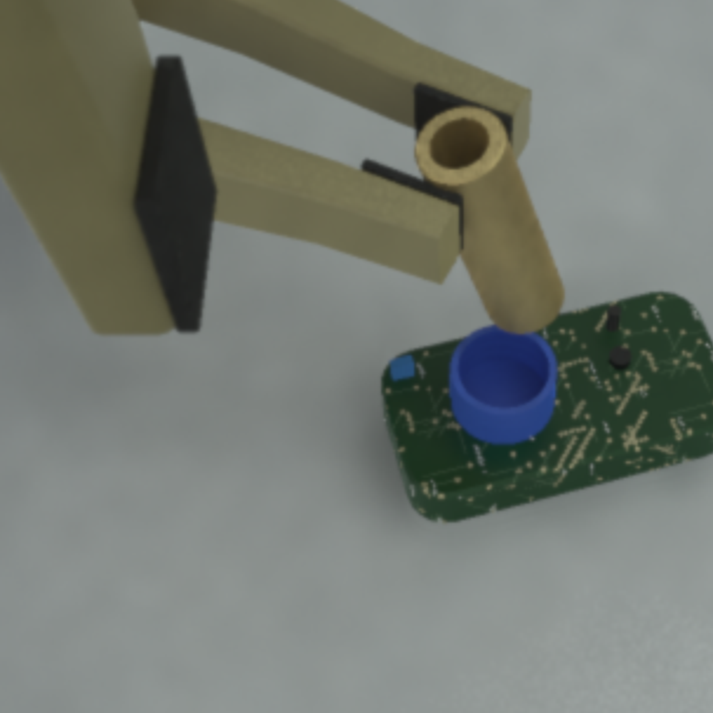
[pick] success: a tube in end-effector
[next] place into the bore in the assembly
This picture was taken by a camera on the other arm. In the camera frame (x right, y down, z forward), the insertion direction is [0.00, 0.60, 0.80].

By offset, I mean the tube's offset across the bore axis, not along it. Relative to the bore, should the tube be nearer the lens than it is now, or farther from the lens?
Nearer
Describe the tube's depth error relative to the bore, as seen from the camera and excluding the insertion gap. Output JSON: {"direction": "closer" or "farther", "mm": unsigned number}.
{"direction": "farther", "mm": 10.5}
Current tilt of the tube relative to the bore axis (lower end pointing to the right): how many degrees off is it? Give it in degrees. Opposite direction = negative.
14
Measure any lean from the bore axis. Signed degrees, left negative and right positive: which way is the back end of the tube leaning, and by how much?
-14°
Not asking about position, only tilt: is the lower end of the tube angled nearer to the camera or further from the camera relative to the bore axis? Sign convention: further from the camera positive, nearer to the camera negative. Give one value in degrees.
5
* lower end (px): [524, 298]
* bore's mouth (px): [503, 368]
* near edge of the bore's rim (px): [501, 407]
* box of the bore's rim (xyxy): [458, 330, 549, 407]
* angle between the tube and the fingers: 79 deg
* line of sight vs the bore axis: 32 deg
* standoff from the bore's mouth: 12.5 mm
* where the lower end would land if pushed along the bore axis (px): [523, 329]
